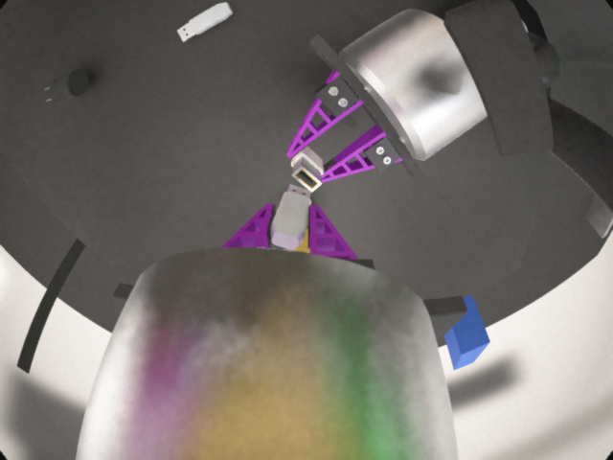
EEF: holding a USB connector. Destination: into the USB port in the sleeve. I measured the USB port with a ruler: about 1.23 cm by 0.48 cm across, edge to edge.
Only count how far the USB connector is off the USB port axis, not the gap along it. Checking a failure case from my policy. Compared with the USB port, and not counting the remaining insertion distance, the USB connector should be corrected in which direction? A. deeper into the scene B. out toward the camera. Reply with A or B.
B

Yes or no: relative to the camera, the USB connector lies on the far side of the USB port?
Yes

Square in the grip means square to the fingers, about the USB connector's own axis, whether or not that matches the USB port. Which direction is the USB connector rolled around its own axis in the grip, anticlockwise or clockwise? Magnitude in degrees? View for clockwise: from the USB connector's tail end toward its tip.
Clockwise, 17 degrees

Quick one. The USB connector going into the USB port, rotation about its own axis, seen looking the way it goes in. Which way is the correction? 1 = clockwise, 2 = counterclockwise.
1

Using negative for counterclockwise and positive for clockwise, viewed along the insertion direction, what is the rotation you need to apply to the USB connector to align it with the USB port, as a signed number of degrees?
+27°

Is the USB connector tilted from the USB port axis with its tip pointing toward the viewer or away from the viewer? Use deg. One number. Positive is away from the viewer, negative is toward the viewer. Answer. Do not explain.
4

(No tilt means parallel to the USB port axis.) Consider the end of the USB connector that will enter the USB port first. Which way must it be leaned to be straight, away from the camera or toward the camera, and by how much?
Toward the camera, 4°

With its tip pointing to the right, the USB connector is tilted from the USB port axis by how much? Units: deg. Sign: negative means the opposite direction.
5

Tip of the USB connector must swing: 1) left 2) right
1
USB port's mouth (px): [306, 179]
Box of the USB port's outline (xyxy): [295, 169, 318, 188]
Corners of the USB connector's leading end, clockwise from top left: [289, 183], [311, 190], [308, 197], [287, 190]
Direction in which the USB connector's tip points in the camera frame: [0.10, -0.59, 0.80]
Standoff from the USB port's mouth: 5.8 mm
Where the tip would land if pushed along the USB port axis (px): [299, 185]
